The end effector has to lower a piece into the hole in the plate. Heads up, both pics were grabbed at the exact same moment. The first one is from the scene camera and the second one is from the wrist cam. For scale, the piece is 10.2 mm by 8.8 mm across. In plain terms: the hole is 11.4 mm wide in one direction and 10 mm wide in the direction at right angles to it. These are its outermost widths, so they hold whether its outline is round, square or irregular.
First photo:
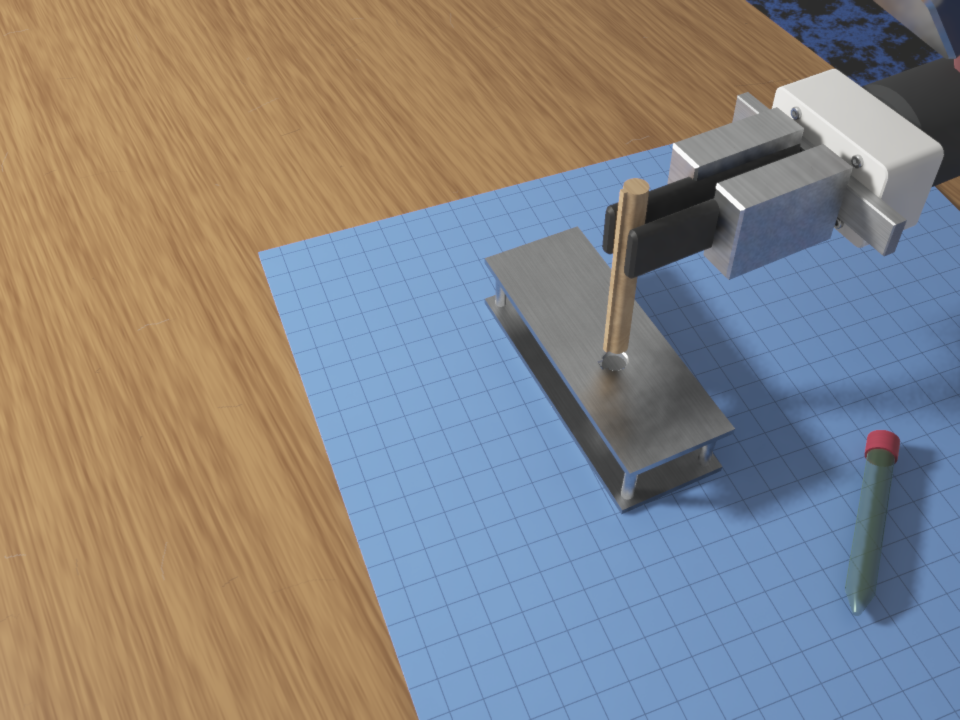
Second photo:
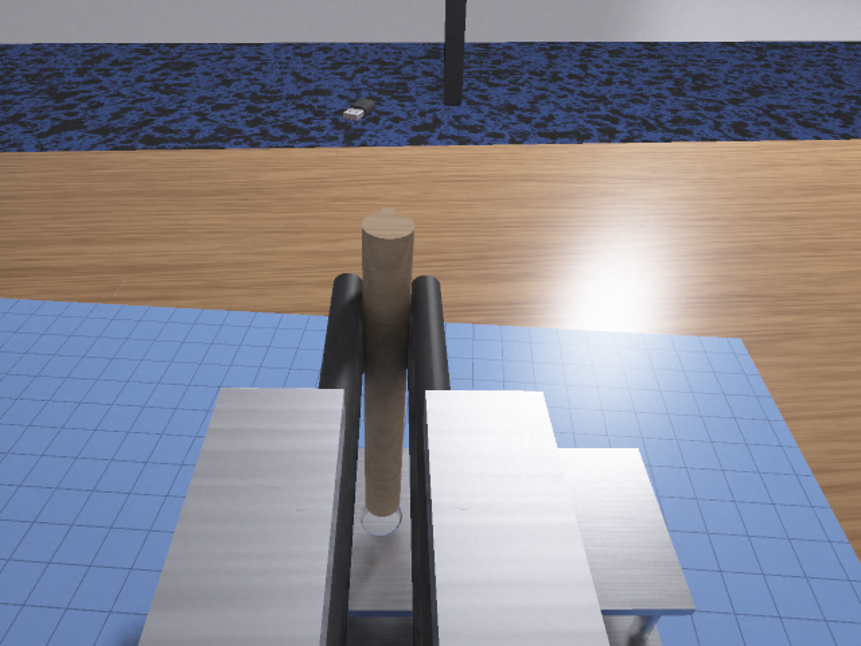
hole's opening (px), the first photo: [614, 359]
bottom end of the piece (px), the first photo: [617, 345]
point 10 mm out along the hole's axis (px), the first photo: [617, 343]
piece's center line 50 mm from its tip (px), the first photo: [628, 251]
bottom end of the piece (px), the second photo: [382, 501]
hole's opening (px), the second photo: [381, 516]
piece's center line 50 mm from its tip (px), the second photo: [385, 356]
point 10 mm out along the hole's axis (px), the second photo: [379, 494]
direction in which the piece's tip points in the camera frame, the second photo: [-0.06, 0.77, 0.64]
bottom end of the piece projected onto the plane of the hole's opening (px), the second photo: [383, 518]
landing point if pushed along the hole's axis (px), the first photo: [615, 358]
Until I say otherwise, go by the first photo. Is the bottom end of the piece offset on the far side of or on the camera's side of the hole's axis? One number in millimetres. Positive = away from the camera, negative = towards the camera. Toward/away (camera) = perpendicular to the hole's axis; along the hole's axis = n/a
1.0
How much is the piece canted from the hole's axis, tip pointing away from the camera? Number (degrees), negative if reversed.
-2
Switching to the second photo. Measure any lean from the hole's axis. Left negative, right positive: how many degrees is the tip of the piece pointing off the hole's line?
-3°
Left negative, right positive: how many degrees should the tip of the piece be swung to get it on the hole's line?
3°
